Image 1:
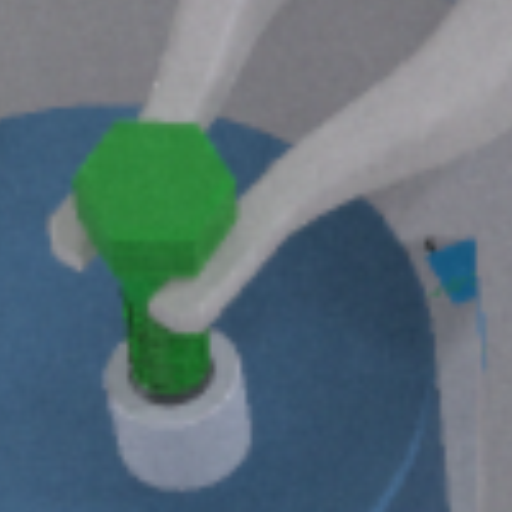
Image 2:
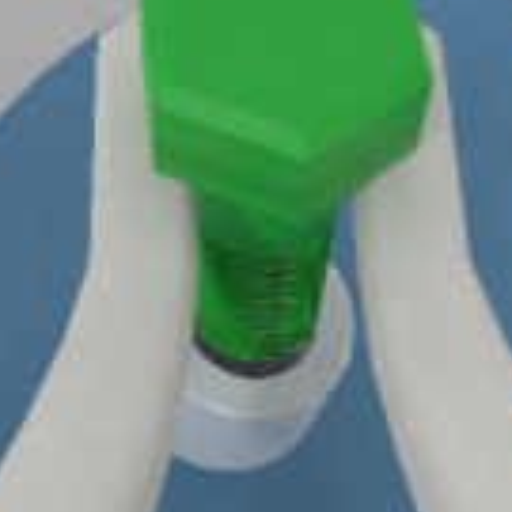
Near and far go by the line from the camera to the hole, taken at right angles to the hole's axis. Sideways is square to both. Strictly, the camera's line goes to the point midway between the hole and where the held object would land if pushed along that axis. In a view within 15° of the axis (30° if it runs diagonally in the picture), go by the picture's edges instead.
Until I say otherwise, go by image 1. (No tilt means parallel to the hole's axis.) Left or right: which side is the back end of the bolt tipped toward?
Right
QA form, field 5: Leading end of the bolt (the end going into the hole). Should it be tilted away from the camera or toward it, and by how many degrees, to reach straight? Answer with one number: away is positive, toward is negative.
-7.2°
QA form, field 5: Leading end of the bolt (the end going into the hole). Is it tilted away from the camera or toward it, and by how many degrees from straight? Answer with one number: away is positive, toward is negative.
7.2°
